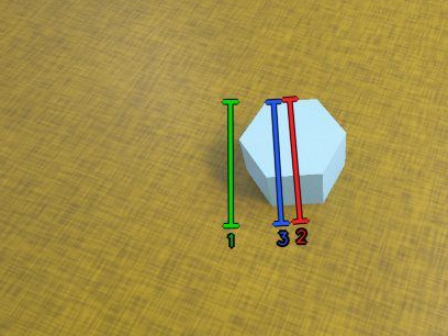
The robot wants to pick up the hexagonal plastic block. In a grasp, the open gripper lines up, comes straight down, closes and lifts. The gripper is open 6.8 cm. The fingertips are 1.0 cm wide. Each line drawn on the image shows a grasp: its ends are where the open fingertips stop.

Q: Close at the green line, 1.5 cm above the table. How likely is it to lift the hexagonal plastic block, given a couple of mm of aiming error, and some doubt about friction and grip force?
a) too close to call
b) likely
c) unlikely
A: c
